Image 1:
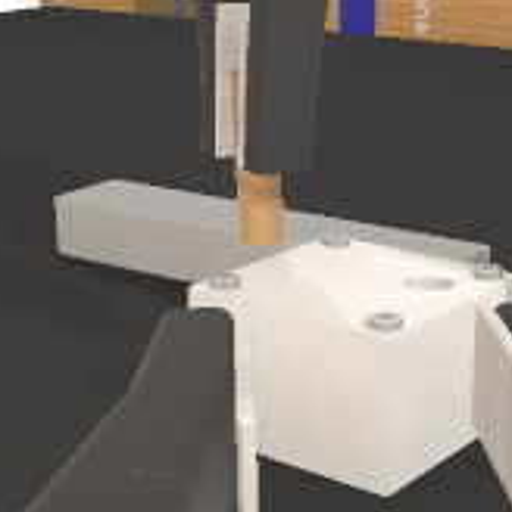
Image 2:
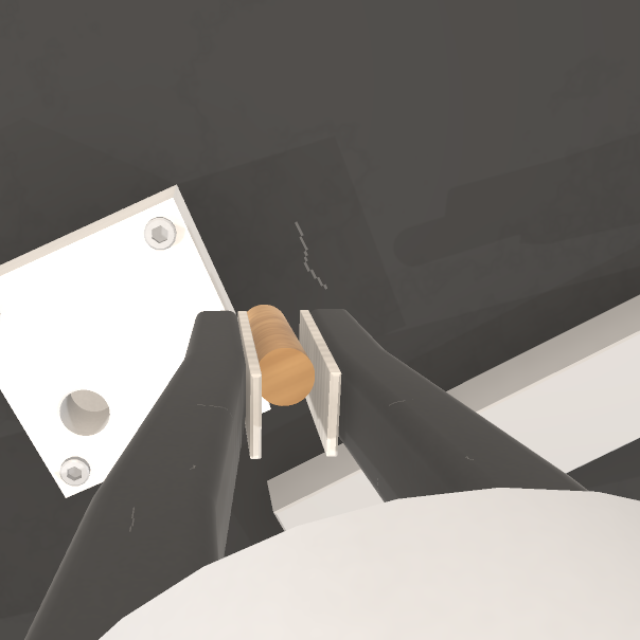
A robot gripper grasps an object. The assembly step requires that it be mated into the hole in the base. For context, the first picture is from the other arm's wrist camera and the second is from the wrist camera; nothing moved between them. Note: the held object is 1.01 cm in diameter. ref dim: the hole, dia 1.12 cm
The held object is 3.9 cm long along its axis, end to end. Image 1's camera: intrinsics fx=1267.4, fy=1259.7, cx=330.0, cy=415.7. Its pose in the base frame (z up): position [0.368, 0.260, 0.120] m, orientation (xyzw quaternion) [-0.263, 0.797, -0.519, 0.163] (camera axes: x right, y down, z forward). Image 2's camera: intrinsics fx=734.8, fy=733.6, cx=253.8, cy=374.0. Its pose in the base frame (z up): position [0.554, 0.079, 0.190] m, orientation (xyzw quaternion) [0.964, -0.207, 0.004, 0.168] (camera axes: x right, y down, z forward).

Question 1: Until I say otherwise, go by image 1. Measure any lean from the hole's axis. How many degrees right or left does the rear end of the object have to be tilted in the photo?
3° right.
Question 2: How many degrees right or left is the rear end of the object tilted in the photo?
3° left.
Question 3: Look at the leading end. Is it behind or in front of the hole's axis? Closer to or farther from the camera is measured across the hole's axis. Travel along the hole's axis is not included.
behind
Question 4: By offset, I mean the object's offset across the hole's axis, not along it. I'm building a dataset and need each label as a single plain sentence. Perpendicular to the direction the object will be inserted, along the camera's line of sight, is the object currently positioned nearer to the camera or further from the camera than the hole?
It is positioned further from the camera.
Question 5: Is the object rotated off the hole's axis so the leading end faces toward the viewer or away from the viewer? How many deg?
away, 1 degree
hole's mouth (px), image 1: (428, 281)
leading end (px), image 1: (262, 239)
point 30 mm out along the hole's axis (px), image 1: (435, 144)
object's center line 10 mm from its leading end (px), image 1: (259, 197)
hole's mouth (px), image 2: (84, 414)
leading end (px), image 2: (263, 327)
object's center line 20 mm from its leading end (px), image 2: (273, 349)
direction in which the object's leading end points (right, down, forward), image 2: [-0.08, -0.27, 0.96]
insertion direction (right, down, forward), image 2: [-0.08, -0.32, 0.94]
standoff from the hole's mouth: 2 mm
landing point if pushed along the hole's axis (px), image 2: (263, 325)
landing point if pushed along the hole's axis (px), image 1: (262, 247)
